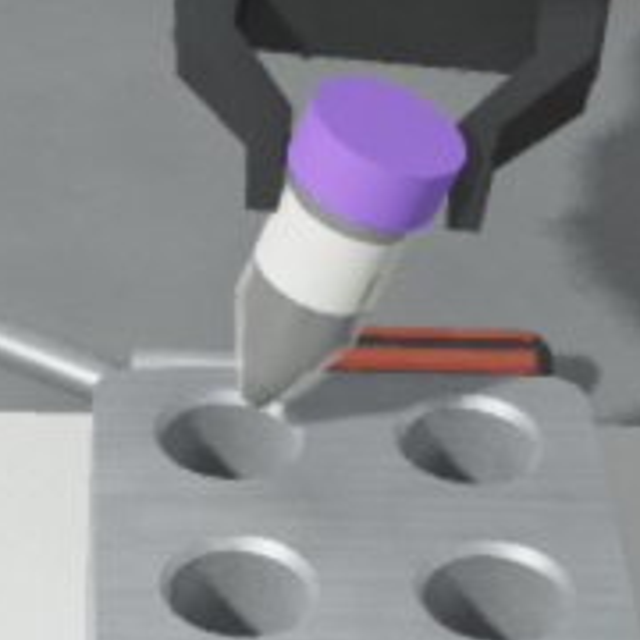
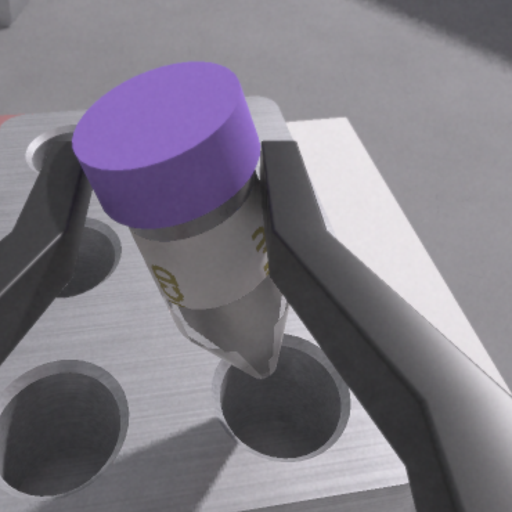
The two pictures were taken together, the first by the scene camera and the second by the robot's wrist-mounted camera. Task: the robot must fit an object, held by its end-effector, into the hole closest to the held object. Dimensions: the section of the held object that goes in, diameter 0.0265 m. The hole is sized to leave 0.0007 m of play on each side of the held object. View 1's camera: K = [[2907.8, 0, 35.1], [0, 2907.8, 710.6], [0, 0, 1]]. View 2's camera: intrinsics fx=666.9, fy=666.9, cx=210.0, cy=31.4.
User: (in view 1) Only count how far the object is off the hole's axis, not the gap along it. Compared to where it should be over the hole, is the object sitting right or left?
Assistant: right
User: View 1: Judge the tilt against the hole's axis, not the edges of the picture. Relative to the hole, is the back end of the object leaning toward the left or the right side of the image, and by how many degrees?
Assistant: Toward the right side, 17.6 degrees
